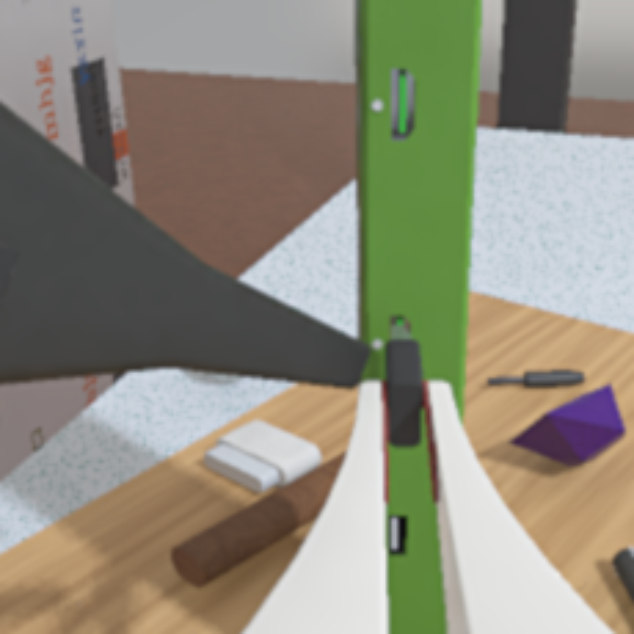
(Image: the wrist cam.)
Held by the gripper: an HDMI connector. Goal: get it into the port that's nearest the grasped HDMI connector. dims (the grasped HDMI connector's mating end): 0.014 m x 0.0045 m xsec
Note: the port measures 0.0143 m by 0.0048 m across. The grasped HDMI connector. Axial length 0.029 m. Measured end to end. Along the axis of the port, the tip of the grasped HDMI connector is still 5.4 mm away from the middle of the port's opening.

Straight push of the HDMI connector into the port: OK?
Yes. It's lined up and straight, so guide it straight in.
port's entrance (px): (400, 343)
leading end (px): (400, 353)
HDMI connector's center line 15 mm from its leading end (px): (402, 384)
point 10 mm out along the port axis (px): (401, 362)
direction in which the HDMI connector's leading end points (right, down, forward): [-0.01, -0.48, 0.88]
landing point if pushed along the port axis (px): (400, 343)
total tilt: 0.2°
